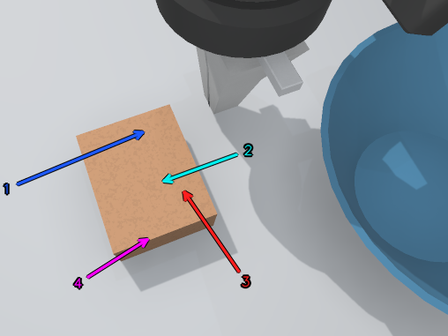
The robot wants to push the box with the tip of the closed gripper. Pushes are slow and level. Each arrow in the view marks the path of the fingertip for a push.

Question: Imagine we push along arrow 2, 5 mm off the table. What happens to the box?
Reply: It slides along with almost no turn.
